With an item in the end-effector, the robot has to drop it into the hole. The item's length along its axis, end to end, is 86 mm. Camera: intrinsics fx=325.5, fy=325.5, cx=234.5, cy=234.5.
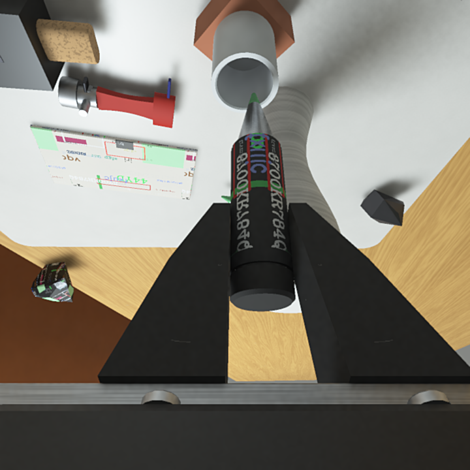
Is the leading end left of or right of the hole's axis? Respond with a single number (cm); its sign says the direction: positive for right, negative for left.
+0.34

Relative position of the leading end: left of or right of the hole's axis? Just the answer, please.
right

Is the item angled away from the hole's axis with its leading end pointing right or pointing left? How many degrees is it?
0°

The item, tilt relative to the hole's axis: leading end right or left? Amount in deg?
0°

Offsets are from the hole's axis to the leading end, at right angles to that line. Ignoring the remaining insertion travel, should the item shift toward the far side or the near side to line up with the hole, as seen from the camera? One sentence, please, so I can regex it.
It should shift toward the near side.
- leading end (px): (253, 94)
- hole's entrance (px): (244, 85)
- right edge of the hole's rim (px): (273, 83)
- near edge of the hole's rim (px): (243, 58)
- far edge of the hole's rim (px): (245, 108)
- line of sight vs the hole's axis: 36°

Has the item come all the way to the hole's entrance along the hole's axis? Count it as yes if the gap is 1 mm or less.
yes
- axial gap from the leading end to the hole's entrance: 0.01 cm
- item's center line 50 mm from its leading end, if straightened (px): (258, 195)
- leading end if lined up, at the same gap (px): (244, 85)
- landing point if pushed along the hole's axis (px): (253, 94)
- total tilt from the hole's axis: 0°
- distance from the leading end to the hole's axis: 0.54 cm
